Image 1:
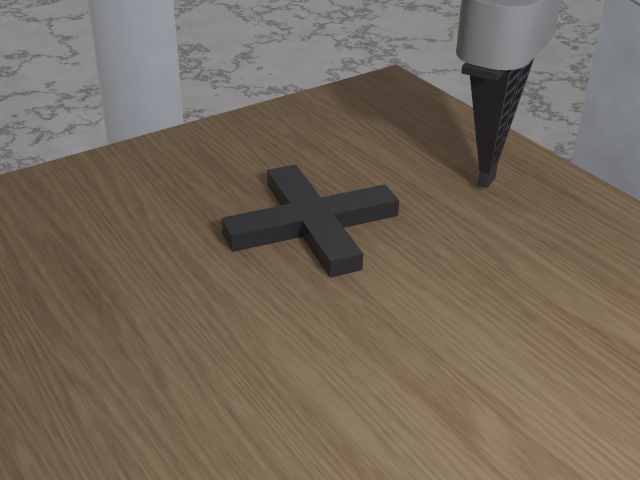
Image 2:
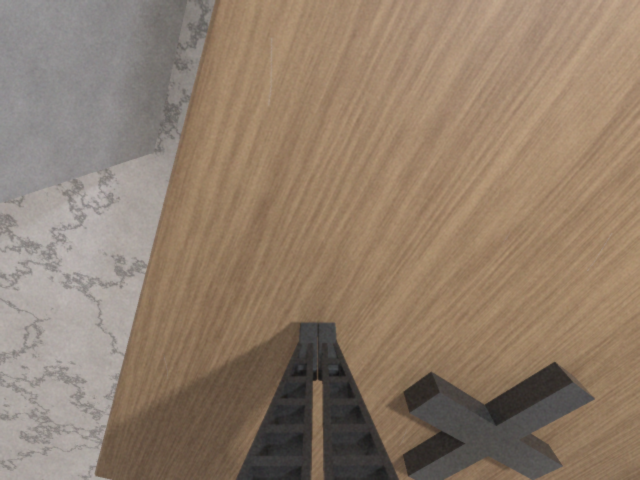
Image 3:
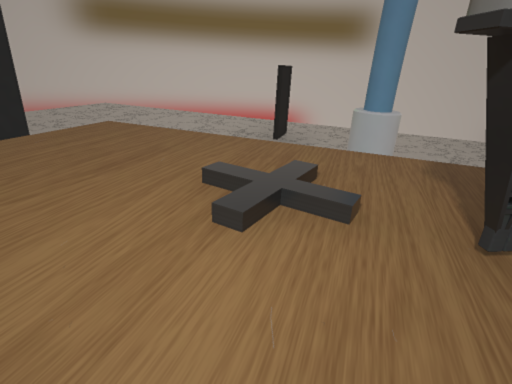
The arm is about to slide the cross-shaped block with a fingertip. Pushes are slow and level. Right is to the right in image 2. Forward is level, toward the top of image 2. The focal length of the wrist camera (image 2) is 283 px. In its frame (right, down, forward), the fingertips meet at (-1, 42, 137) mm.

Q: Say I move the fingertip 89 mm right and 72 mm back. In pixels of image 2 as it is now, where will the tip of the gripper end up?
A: (467, 417)

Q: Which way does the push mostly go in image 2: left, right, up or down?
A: right

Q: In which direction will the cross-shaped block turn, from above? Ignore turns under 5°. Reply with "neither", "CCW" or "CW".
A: neither

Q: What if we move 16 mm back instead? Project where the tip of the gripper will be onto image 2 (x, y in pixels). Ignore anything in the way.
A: (317, 352)
